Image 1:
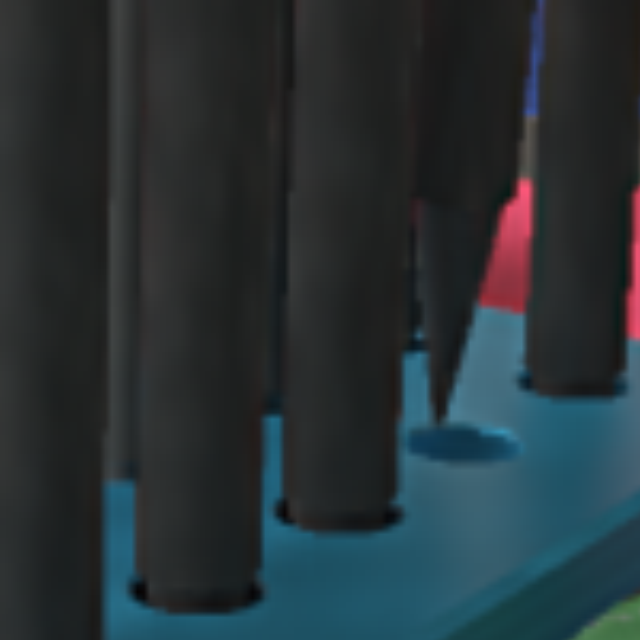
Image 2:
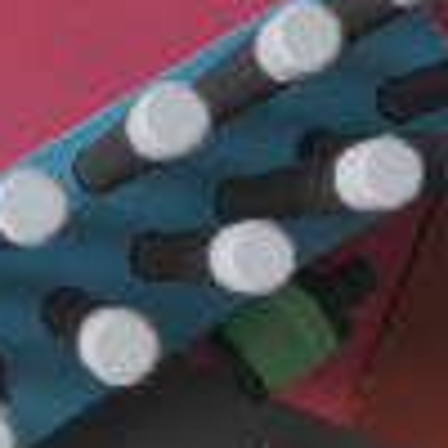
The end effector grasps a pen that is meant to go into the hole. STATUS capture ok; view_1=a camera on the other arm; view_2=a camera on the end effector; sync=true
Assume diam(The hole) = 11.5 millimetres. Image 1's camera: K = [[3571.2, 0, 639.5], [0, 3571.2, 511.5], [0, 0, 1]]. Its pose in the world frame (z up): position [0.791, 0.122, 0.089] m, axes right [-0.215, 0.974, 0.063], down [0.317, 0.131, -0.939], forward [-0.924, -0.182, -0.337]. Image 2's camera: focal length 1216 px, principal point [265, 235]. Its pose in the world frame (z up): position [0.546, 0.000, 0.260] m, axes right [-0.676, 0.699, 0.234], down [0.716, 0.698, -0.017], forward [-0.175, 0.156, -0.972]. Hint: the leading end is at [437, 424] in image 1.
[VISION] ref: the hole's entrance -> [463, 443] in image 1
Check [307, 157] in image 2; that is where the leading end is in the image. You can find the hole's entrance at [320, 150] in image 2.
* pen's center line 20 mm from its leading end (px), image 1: [456, 229]
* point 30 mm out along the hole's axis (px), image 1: [477, 144]
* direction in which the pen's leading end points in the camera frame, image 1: [-0.11, 0.91, 0.40]
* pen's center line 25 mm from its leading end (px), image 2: [338, 158]
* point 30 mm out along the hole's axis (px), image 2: [358, 139]
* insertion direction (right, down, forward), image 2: [-0.23, 0.02, 0.97]
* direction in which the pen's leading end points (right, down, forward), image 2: [-0.24, -0.07, 0.97]
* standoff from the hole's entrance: 3.1 mm
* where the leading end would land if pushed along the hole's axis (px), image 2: [304, 158]
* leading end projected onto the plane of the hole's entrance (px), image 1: [436, 454]
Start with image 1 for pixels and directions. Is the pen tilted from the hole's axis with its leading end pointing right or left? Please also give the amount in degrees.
2.6° left
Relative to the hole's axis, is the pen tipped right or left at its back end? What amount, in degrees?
2.6° right
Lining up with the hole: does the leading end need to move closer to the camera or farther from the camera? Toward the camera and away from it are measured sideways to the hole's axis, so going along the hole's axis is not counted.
farther
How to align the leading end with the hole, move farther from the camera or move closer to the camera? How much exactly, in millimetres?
3.7 mm farther
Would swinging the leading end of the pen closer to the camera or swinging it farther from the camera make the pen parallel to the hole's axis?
closer
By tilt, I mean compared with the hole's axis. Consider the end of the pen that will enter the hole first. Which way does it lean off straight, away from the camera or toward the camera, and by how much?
Away from the camera, 4.3°
